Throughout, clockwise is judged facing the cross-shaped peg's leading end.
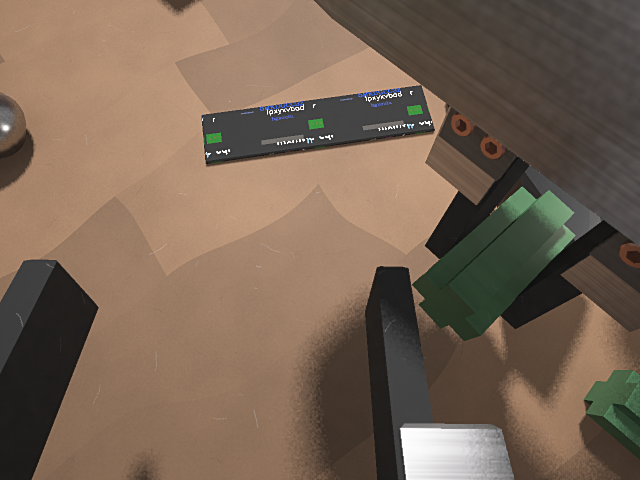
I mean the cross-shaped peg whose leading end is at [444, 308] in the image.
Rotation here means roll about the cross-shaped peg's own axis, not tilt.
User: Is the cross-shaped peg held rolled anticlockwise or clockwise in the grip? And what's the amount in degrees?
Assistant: Clockwise, 6.7°
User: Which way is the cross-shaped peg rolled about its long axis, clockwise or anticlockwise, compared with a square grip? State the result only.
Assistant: Clockwise
